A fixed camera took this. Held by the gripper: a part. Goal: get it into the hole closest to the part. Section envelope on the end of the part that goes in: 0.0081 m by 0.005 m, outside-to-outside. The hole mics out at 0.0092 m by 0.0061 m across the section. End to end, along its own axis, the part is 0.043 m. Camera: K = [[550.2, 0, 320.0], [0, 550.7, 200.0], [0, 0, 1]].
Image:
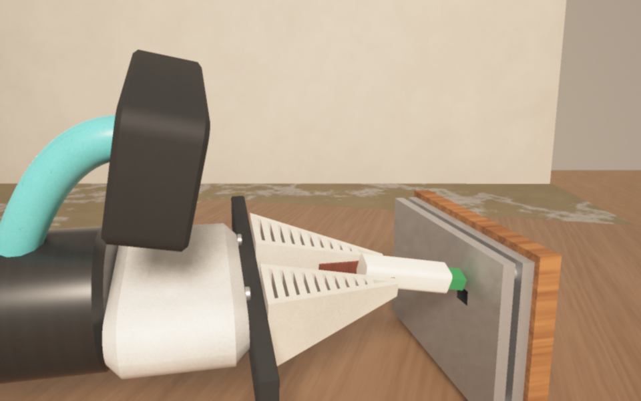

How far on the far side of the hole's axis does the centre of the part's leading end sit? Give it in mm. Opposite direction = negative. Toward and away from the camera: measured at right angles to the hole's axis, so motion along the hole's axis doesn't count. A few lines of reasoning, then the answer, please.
Tip at (461, 279), hole at (462, 294)
Gap along the axis ≈ 0.8 mm
Pushed straight in, it lands at (463, 279)
Its miss has a component of 2.9 px to the near side
Scale that way ≈ 1.1 px/mm
Offset = 2.9 / 1.1 = 2.6 mm
Answer: -2.6

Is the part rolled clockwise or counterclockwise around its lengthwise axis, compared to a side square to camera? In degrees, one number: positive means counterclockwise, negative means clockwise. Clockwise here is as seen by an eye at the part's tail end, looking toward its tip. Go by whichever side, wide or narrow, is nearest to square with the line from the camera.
-33

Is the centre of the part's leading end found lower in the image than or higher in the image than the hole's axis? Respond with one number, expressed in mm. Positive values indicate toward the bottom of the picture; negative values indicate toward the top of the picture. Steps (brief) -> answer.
Tip at (461, 279), hole at (462, 294)
Gap along the axis ≈ 0.8 mm
Pushed straight in, it lands at (463, 279)
Its miss has a component of 15.2 px toward the top of the picture
Scale that way ≈ 2.51 px/mm
Offset = 15.2 / 2.51 = 6.1 mm
Answer: -6.1

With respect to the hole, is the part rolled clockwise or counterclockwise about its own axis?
clockwise

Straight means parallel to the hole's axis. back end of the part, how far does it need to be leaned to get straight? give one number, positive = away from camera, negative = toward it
+3°

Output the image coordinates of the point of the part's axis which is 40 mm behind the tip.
(367, 269)

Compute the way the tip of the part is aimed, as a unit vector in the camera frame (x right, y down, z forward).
[0.96, 0.12, 0.23]

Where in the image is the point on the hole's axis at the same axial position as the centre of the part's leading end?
(460, 294)
